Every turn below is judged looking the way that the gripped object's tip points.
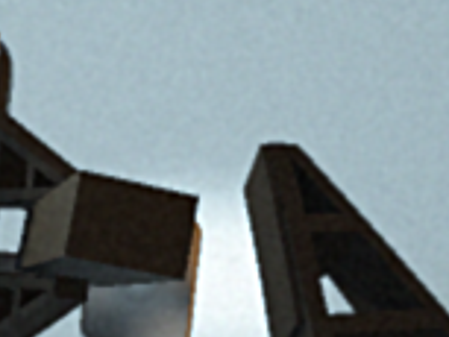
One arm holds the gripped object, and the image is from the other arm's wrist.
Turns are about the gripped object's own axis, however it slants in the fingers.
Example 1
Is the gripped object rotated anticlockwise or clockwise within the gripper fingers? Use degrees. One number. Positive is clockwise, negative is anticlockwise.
-5
